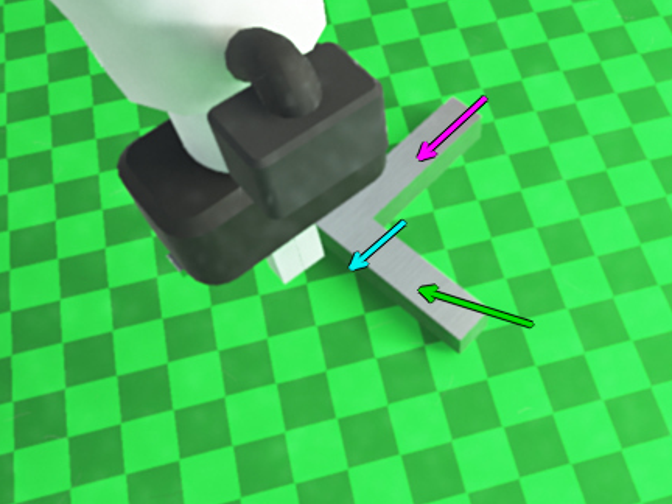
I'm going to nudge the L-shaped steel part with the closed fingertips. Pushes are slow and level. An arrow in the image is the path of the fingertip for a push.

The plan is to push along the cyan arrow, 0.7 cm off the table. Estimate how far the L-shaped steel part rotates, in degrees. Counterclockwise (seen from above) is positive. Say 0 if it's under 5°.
0
